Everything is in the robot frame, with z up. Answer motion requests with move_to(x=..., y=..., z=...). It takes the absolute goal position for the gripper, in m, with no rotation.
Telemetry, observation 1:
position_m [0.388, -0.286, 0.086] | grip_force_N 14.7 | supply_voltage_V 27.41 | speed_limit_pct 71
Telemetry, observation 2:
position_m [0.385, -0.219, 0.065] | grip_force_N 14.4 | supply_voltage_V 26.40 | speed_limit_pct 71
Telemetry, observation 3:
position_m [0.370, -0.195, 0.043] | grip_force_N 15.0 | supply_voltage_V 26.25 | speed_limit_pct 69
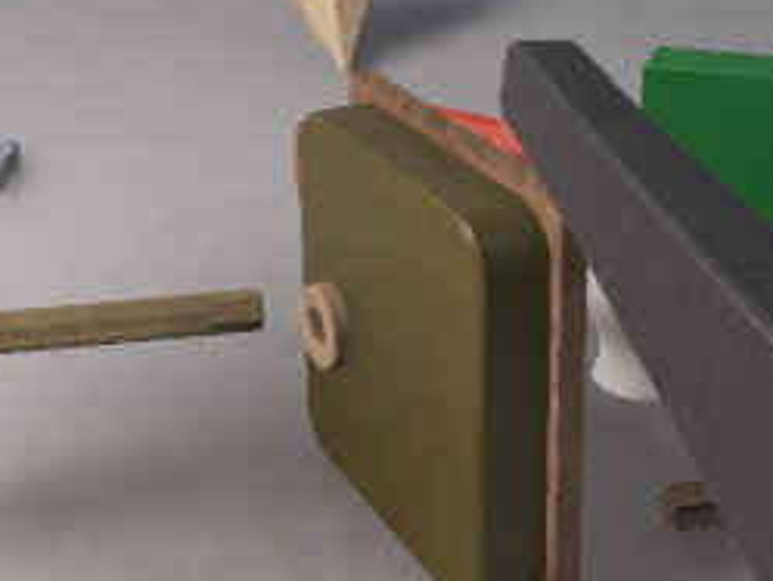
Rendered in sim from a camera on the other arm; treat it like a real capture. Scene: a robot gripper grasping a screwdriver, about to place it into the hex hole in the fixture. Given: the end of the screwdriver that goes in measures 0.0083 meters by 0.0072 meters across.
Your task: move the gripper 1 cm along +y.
move_to(x=0.370, y=-0.185, z=0.043)
